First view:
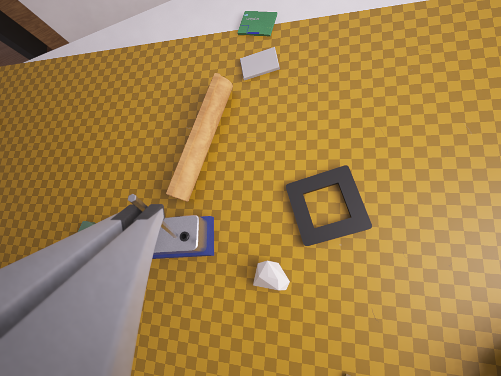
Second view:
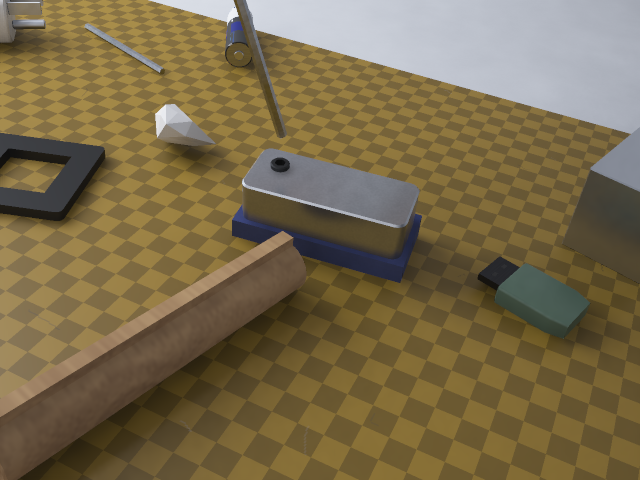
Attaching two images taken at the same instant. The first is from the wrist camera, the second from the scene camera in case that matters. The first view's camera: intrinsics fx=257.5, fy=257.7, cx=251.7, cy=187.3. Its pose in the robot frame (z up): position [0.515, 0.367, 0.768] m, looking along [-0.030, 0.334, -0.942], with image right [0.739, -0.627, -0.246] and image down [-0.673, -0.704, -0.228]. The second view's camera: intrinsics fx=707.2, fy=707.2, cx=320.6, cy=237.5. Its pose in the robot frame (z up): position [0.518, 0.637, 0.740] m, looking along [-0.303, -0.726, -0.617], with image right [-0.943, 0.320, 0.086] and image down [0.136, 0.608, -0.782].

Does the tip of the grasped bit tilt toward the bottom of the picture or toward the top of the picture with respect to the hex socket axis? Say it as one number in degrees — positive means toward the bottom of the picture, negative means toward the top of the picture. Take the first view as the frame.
8

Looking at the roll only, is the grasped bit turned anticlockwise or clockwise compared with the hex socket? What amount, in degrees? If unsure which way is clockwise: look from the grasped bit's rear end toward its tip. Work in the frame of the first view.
Can't tell exactly from this view: probably between 24° clockwise and 6° anticlockwise. A closer look or another angle would help.

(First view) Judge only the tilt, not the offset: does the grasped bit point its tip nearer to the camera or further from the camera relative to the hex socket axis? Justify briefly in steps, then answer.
Tip at (175, 235)
50 mm back along its center line: (148, 212)
If it were straight, that would be at (120, 220)
The difference has a component of 20.4 px nearer to the camera
At about 1.72 px/mm, that's 20.4 / 1.72 = 11.9 mm
Its rear end leans asin(11.9 / 50) = 14° that way, so its tip points further from the camera
Final answer: further
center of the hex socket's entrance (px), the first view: (183, 236)
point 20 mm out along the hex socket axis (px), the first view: (167, 231)
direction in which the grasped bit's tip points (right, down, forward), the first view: [-0.02, 0.39, 0.92]
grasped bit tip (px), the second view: (282, 135)
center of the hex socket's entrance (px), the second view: (280, 162)
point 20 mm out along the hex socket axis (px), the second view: (281, 115)
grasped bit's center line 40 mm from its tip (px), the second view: (249, 30)
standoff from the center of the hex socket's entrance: 10.8 mm
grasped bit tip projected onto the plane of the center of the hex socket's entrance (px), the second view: (281, 160)
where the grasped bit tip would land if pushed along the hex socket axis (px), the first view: (183, 238)

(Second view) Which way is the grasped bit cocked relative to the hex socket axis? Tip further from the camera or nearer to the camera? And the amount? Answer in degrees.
nearer, 2°

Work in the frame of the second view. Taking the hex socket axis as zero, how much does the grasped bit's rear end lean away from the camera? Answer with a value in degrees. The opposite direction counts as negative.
2
